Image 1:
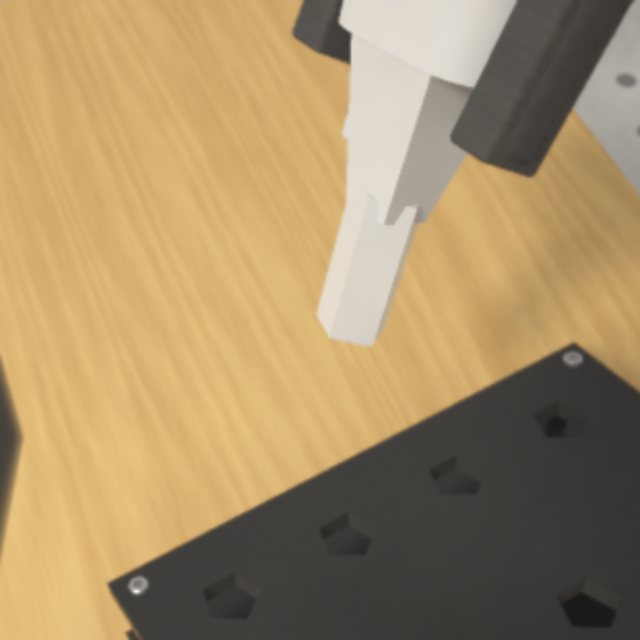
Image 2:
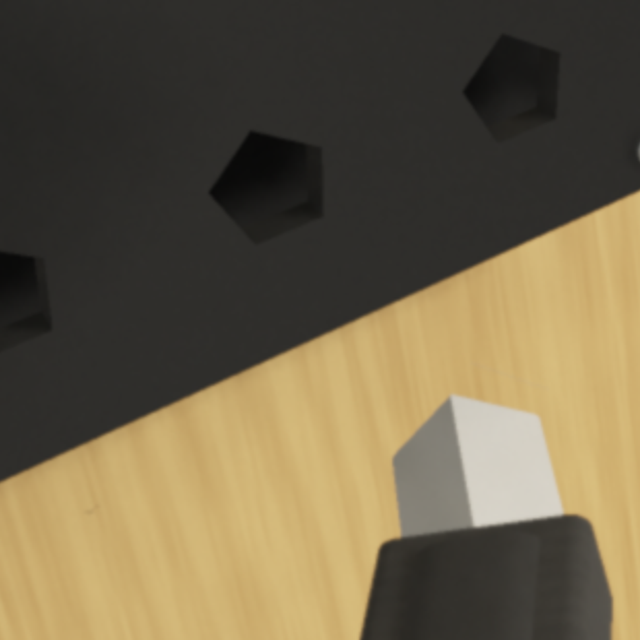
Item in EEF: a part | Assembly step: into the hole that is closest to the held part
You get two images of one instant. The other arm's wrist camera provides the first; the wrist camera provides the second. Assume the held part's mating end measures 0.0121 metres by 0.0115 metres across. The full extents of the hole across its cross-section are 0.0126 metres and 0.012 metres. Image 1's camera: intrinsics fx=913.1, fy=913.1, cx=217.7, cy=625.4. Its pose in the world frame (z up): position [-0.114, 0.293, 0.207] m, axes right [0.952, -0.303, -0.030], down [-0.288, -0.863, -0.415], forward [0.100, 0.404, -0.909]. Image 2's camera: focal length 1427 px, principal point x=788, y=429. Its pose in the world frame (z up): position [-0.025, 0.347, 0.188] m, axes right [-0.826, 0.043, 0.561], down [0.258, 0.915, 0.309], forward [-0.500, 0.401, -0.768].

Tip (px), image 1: x=349, y=329
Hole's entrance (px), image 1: x=347, y=535
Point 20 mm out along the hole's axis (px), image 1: x=347, y=472
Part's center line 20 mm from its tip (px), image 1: x=384, y=212
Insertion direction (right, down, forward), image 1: [0.12, 0.55, 0.83]
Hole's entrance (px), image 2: x=272, y=187
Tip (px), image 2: x=471, y=450
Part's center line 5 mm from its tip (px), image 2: x=478, y=489
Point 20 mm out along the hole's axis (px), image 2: x=346, y=258
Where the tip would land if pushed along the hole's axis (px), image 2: x=257, y=227
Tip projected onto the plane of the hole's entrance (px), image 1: x=349, y=518
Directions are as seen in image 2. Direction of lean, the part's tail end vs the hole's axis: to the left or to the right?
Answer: Left
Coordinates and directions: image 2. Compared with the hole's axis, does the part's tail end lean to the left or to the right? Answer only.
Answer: Left
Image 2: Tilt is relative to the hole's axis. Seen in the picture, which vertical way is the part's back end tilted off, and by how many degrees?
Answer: Down, 4°
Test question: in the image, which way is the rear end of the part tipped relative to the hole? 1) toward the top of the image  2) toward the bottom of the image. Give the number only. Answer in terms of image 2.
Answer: 2
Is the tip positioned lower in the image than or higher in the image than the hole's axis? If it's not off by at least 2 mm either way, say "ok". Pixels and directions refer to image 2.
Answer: Lower
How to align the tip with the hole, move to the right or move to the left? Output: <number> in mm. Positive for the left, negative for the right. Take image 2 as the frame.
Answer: -2.4
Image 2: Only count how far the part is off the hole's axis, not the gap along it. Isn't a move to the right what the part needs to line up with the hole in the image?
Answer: Yes
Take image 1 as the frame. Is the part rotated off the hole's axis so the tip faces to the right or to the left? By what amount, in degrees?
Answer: 16° left
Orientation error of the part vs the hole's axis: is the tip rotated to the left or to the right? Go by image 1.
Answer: Left
